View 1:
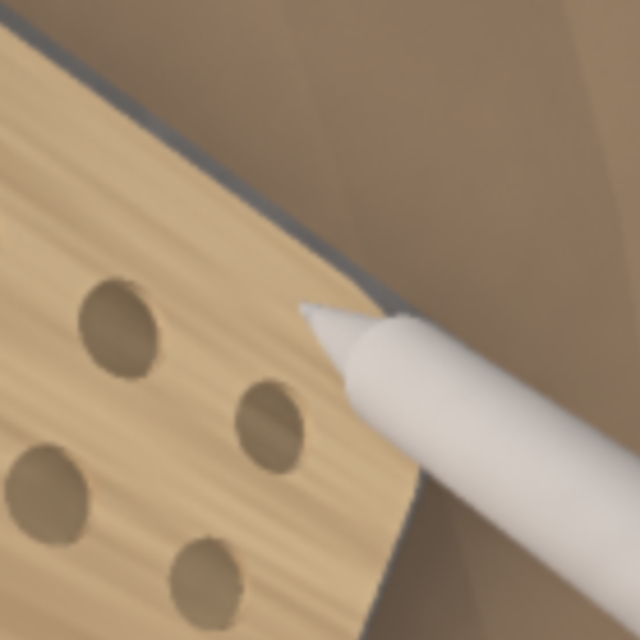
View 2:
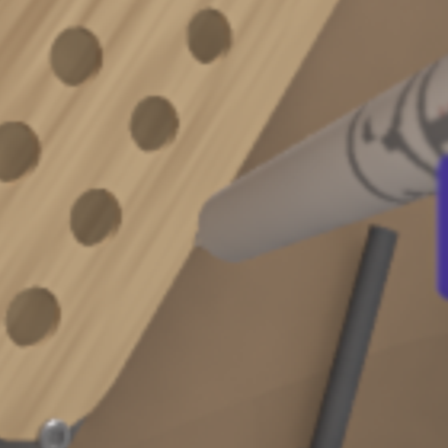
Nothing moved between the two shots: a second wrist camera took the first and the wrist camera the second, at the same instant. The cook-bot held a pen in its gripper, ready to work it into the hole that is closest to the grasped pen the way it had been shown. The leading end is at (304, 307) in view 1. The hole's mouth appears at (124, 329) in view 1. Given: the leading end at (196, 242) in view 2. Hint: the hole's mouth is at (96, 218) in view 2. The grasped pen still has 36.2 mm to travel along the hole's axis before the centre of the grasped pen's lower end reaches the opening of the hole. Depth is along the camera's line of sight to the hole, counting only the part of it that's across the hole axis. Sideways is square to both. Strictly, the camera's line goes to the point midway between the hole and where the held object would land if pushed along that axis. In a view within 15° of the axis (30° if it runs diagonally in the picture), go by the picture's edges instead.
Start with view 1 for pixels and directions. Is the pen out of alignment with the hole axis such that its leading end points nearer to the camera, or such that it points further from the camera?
further
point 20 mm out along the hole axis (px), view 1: (213, 299)
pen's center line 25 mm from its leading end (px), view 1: (406, 379)
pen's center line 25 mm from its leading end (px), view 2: (235, 223)
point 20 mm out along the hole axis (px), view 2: (157, 229)
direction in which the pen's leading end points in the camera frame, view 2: [-0.26, 0.23, 0.94]
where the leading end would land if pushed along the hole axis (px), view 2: (80, 219)
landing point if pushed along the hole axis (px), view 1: (131, 359)
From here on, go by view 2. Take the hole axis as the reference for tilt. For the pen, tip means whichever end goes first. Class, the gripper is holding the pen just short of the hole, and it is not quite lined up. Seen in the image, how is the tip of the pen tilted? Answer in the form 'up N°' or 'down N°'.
down 8°
